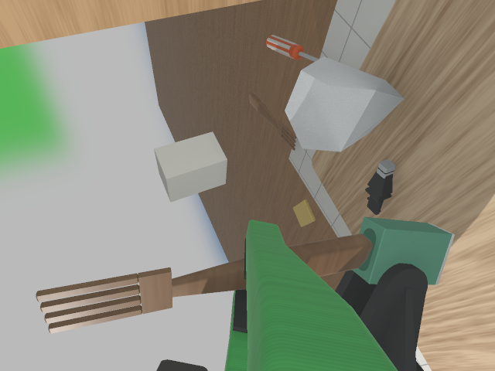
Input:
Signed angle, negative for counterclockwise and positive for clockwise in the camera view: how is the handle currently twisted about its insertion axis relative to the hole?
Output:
20°

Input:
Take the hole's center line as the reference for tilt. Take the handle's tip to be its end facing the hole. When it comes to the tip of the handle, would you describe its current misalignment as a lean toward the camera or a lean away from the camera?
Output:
Toward

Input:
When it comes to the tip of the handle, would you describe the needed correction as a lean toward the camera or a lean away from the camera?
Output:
Away

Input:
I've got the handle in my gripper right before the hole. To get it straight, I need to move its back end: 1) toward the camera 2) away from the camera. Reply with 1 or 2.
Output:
1

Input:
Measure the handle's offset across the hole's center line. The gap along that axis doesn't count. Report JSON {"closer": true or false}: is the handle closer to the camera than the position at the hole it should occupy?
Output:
{"closer": true}

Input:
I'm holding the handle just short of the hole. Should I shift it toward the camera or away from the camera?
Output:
I should shift it away from the camera.

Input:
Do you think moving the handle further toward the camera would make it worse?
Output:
Yes

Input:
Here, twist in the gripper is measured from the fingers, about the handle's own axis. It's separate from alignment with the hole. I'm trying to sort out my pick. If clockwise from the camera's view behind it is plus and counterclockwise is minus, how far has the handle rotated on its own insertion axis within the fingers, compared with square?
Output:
20°

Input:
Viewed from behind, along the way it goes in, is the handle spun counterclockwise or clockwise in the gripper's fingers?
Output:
clockwise

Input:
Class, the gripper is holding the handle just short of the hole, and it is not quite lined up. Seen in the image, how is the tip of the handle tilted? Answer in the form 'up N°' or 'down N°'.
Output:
up 12°

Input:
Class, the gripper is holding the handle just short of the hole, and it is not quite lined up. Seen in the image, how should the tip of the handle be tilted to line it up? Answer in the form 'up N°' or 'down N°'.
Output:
down 12°

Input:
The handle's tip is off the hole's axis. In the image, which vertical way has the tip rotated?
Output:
Up
